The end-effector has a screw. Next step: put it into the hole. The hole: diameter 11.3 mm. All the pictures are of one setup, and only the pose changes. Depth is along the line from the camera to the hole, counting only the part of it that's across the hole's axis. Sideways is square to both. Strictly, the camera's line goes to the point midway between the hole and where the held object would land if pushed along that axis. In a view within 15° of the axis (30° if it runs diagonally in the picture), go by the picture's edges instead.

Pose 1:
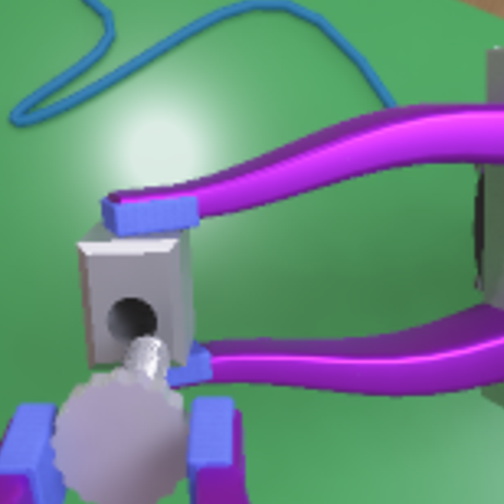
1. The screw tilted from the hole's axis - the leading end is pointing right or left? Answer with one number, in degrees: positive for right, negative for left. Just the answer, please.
-1.6
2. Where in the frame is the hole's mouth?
x=132, y=322
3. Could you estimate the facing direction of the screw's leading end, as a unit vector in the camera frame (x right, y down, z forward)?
[-0.01, -0.33, 0.95]

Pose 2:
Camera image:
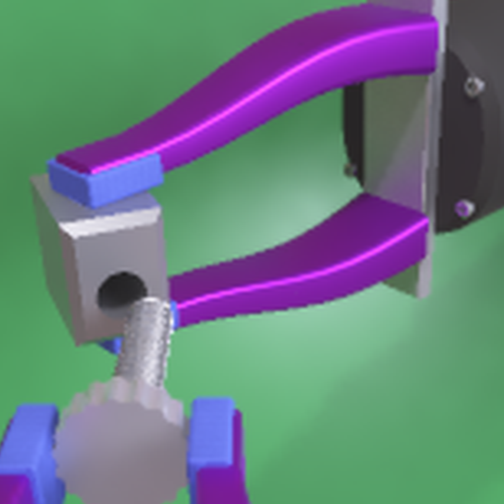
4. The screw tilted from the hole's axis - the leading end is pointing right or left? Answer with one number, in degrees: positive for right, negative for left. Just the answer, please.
+21.8
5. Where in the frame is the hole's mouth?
x=122, y=295
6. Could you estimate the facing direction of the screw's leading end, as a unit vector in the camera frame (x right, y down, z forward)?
[0.01, -0.52, 0.86]

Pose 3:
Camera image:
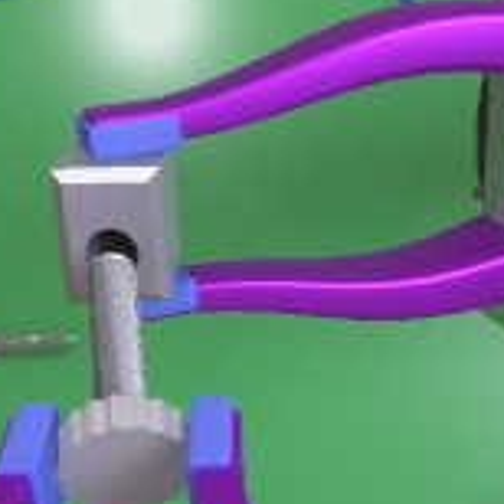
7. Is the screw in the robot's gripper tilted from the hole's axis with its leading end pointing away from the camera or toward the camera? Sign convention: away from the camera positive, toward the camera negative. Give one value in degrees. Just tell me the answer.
-15.0
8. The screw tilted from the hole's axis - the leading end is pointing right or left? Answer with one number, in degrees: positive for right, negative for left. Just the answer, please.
-15.8
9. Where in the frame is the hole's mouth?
x=111, y=255
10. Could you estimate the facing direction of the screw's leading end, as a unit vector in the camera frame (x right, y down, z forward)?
[-0.14, -0.73, 0.67]

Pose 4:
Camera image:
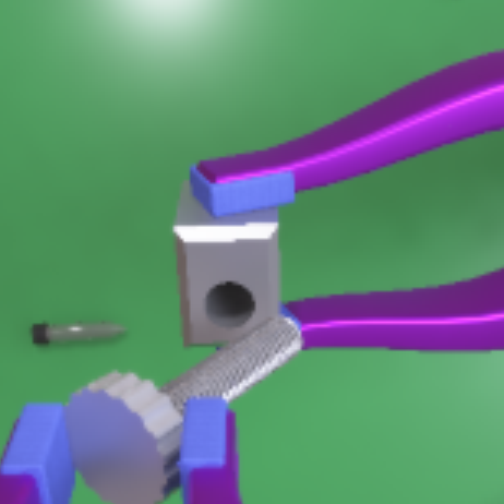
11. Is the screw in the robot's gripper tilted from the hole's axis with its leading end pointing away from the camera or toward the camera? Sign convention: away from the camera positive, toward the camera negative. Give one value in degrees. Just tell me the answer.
+1.3
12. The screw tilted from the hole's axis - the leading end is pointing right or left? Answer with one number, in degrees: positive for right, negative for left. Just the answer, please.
+34.5
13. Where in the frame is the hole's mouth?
x=229, y=305
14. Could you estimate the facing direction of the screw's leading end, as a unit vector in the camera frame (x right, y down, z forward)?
[0.57, -0.41, 0.71]
